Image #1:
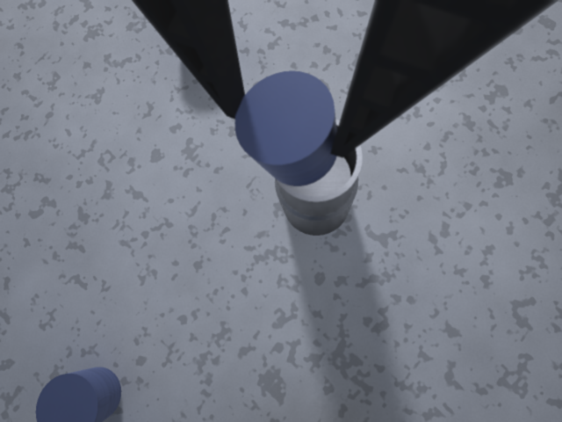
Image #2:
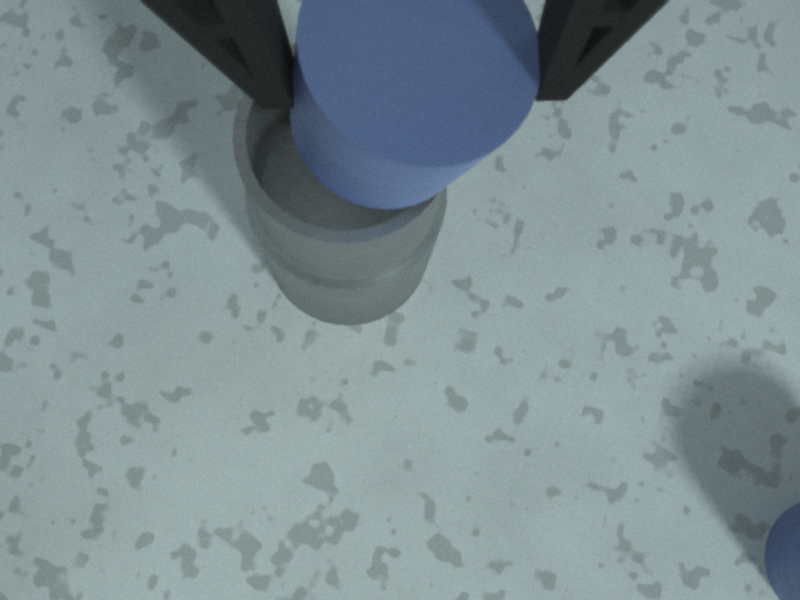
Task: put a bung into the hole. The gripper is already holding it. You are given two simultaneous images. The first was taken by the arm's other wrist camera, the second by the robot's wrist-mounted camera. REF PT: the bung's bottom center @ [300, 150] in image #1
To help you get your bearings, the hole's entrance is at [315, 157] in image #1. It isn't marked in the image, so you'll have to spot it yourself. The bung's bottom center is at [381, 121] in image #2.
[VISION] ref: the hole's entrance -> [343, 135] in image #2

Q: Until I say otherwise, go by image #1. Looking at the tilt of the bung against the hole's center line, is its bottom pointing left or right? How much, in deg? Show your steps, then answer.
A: Bottom at [300, 150]
20 mm back along its center line: [287, 125]
If it were straight, that would be at [297, 128]
The difference has a component of 9.8 px left
At about 2.98 px/mm, that's 9.8 / 2.98 = 3.3 mm
Its back end leans asin(3.3 / 20) = 9° that way, so its bottom points right
So: 9° right

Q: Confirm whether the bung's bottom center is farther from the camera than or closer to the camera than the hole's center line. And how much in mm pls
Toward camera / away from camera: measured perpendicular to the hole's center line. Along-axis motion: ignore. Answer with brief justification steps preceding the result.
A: Image #1: bottom at [300, 150], hole at [315, 157]
Image #2: bottom at [381, 121], hole at [343, 135]
Let g be the gap along the axis, d the offset away from image #1's camera, and s the offset to the right in image #1
s ≈ -5.9 mm
In image #1 it looks 2.7 mm out along the axis: 0.35 g + 0.94 d + 0.05 s = 2.7
In image #2 it looks 2.1 mm out along the axis: 0.35 g - 0.87 d - 0.36 s = 2.1
Solving: g = 4.1 mm, d = 1.7 mm
So: 1.7 mm farther

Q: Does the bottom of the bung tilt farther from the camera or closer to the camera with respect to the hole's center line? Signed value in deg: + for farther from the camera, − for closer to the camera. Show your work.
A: Bottom at [300, 150]
20 mm back along its center line: [287, 125]
If it were straight, that would be at [297, 128]
The difference has a component of 3.7 px farther from the camera
At about 2.78 px/mm, that's 3.7 / 2.78 = 1.3 mm
Its back end leans asin(1.3 / 20) = 4° that way, so its bottom points closer to the camera
So: -4

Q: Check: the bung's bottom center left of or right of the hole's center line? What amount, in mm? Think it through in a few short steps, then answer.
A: Bottom at [300, 150], hole at [315, 157]
Gap along the axis ≈ 4.1 mm
Pushed straight in, it lands at [300, 154]
Its miss has a component of 14.9 px left
Scale that way ≈ 2.52 px/mm
Offset = 14.9 / 2.52 = 5.9 mm
So: 5.9 mm left
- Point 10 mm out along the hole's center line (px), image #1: [315, 147]
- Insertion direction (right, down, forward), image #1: [0.09, 0.19, 0.98]
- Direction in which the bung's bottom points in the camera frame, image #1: [0.26, 0.25, 0.93]
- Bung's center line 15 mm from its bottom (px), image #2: [402, 82]
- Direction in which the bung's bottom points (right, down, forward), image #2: [-0.22, 0.18, 0.96]
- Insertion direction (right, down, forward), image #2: [-0.05, 0.17, 0.98]
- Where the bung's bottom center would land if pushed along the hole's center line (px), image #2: [380, 130]

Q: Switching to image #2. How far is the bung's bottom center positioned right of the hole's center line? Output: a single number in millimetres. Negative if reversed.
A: 6.0
